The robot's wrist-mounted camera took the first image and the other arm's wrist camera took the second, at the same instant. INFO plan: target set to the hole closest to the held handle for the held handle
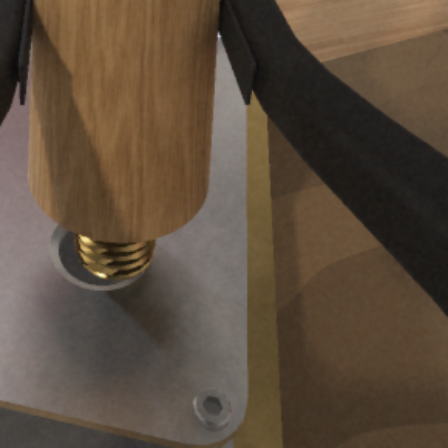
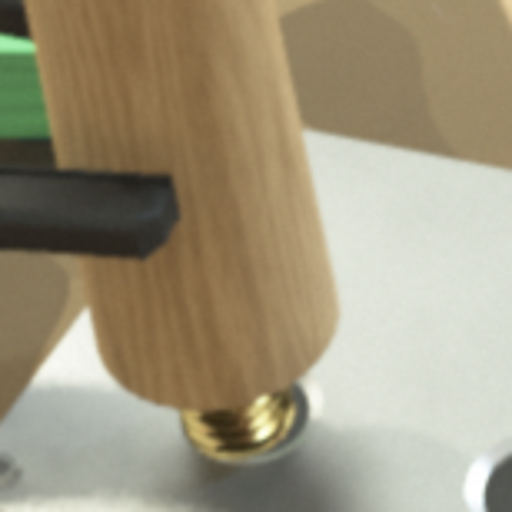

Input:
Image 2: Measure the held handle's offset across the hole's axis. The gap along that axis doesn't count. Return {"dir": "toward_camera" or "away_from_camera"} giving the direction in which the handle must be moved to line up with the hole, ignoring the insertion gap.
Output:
{"dir": "away_from_camera"}
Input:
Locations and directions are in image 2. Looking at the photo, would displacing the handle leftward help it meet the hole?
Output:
No
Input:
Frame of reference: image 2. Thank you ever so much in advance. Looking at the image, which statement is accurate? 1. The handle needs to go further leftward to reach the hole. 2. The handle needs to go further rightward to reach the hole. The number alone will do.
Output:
2
